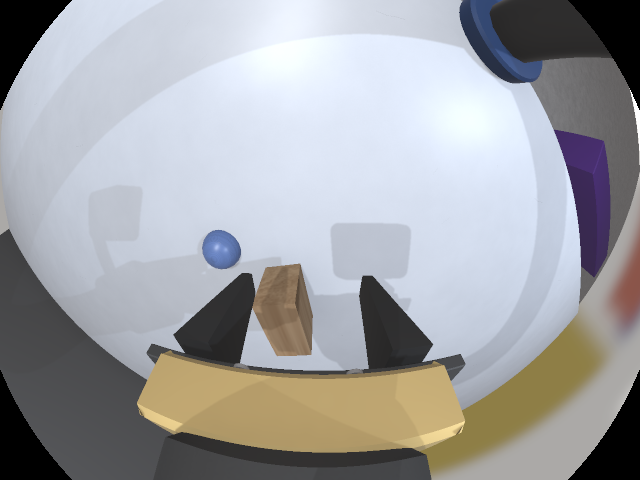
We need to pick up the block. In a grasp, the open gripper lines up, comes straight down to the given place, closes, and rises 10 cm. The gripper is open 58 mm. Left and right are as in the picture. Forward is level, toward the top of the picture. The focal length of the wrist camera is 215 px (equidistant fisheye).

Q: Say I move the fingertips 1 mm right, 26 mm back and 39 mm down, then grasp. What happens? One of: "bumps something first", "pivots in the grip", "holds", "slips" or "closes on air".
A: bumps something first

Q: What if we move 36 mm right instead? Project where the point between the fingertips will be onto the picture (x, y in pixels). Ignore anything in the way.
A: (373, 284)

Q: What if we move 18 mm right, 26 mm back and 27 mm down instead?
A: (335, 289)

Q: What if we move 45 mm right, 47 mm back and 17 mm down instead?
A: (370, 319)

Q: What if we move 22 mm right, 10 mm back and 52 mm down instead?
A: (338, 252)

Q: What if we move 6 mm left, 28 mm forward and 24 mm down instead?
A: (297, 220)

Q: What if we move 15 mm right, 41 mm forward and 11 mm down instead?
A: (337, 203)

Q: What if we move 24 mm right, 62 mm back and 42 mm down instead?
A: (339, 309)

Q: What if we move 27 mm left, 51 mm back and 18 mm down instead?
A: (274, 321)
